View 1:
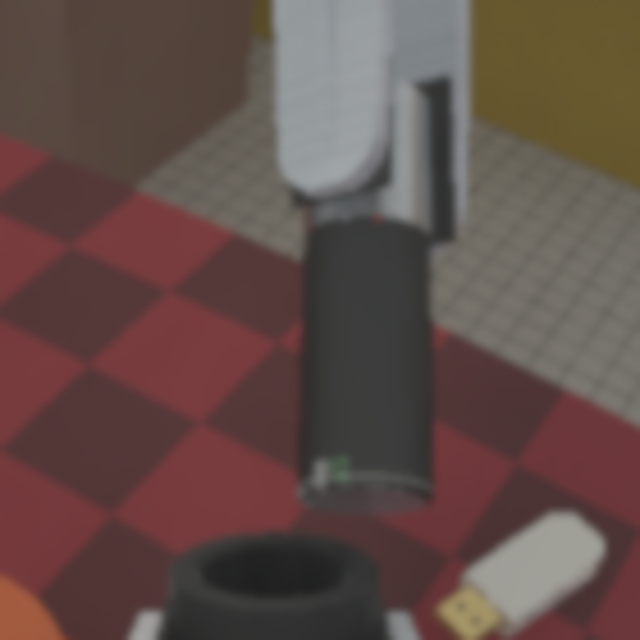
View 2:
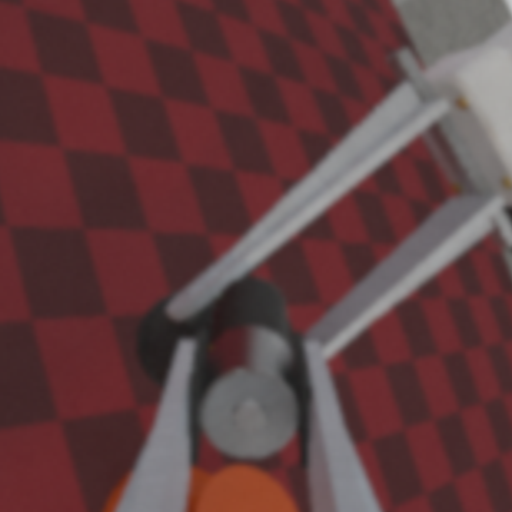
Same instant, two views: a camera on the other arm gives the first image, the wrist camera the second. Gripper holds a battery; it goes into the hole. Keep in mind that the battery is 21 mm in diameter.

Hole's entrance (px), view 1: (274, 566)
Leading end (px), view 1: (364, 502)
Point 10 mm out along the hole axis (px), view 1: (274, 506)
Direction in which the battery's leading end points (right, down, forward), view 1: [-0.03, 0.99, -0.14]
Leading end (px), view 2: (250, 310)
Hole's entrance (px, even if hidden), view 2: (250, 352)
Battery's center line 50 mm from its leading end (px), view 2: (249, 378)
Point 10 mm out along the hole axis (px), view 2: (265, 354)
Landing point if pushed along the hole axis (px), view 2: (232, 310)
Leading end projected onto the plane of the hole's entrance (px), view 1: (362, 574)

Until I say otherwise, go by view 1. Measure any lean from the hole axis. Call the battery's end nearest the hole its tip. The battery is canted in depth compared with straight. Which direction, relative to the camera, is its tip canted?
Toward the camera

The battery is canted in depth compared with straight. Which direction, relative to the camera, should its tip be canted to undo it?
Away from the camera

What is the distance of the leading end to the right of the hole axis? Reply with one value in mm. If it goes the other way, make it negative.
14

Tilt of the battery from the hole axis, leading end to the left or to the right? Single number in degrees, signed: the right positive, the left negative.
-1

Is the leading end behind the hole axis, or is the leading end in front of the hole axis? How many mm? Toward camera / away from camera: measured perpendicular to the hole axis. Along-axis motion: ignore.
In front, 3 mm
